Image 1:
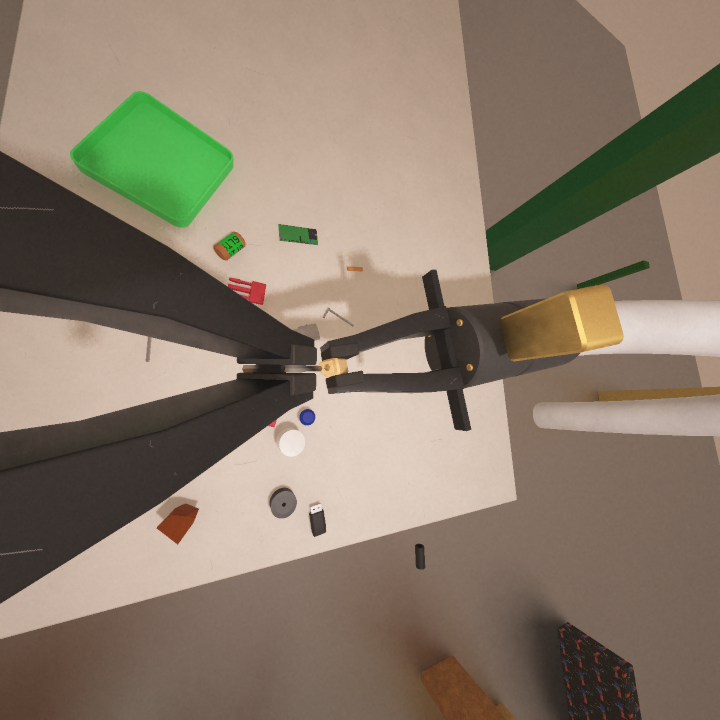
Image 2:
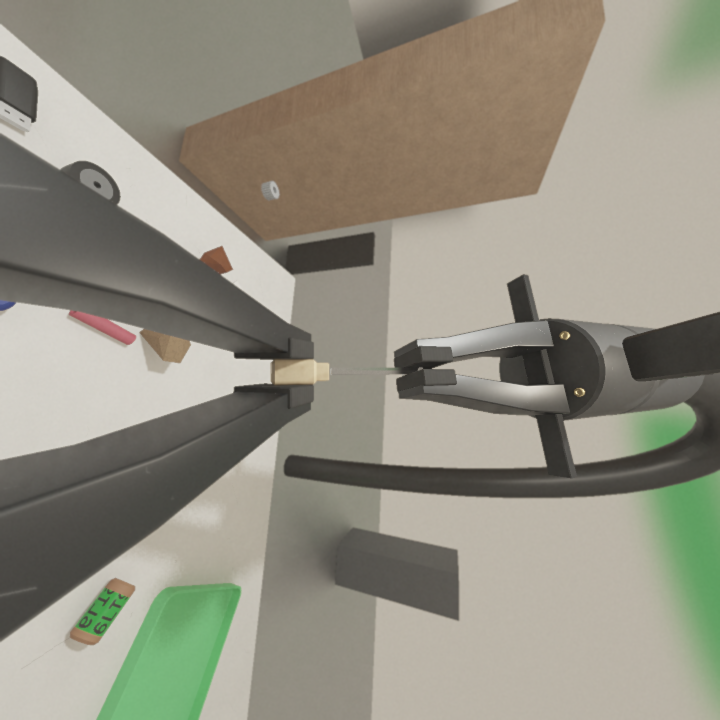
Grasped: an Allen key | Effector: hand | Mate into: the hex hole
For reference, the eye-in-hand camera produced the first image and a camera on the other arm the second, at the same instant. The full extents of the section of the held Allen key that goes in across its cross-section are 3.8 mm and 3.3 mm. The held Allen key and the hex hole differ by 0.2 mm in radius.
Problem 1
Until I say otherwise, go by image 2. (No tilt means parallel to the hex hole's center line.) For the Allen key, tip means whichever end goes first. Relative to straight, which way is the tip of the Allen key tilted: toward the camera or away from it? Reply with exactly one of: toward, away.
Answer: away
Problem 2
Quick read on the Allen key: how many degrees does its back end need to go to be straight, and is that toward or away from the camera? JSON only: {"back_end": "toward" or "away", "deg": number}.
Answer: {"back_end": "away", "deg": 3}
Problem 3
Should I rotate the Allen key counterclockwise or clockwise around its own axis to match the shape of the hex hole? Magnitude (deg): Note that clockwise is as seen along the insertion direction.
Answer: Hard to tell from this view: probably between 7° clockwise and 33° counterclockwise. I'd look again from closer, or from another side.
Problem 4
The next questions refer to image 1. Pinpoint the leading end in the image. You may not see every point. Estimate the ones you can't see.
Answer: [319, 368]
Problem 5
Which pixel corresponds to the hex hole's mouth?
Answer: [326, 367]
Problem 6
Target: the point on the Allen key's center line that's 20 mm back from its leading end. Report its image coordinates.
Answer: [305, 368]
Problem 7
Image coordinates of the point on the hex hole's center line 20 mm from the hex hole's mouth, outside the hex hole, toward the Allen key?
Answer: [311, 367]
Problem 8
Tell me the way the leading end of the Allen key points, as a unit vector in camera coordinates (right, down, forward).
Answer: [0.22, 0.03, 0.97]
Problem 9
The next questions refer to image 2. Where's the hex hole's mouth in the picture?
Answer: [326, 371]
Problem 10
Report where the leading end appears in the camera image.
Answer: [330, 371]
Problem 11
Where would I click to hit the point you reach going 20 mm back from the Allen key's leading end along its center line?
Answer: [371, 371]
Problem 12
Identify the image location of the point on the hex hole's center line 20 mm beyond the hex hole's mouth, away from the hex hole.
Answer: [367, 371]
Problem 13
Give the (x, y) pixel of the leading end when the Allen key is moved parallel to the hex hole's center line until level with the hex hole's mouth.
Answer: [325, 371]
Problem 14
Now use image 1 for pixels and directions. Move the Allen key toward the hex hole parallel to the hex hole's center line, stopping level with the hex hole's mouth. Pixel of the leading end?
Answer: [321, 368]
